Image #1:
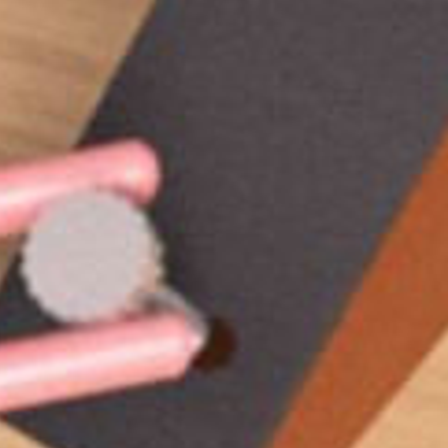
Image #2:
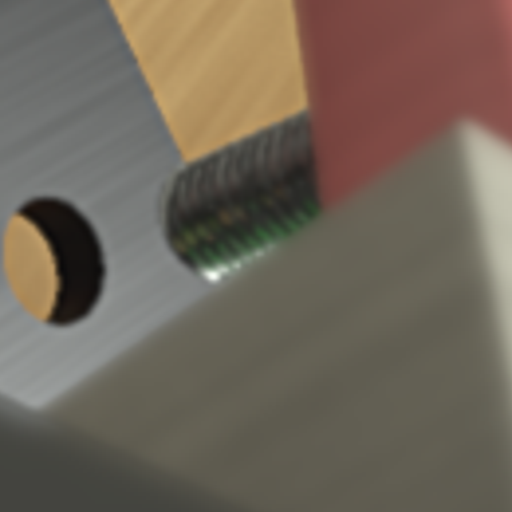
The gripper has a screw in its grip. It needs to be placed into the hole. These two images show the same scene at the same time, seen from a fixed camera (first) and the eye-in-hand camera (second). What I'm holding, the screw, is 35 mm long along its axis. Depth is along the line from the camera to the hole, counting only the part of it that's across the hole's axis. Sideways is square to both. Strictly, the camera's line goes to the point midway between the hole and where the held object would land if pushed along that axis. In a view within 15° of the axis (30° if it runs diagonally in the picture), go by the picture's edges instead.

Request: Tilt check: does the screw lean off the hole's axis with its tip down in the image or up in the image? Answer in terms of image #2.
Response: down

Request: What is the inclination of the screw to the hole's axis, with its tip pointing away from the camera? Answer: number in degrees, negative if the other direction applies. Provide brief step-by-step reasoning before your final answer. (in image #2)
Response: Tip at (205, 220)
10 mm back along its center line: (337, 167)
If it were straight, that would be at (355, 179)
The difference has a component of 12.8 px toward the camera
At about 15.18 px/mm, that's 12.8 / 15.18 = 0.8 mm
Its rear end leans asin(0.8 / 10) = 5° that way, so its tip points away from the camera
So: 5

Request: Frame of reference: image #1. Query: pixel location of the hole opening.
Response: (209, 343)

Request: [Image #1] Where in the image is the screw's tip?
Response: (181, 332)

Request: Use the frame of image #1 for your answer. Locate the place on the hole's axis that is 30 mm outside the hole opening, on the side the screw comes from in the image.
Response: (134, 310)

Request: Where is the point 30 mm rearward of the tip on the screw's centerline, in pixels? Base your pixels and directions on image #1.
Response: (100, 265)

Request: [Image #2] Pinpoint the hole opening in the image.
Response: (55, 260)

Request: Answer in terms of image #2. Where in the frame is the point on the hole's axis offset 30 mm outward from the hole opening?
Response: (499, 139)

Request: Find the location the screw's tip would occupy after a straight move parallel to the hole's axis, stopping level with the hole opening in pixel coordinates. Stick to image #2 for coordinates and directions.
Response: (56, 261)

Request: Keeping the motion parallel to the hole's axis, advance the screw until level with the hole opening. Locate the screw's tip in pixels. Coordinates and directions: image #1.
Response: (209, 344)
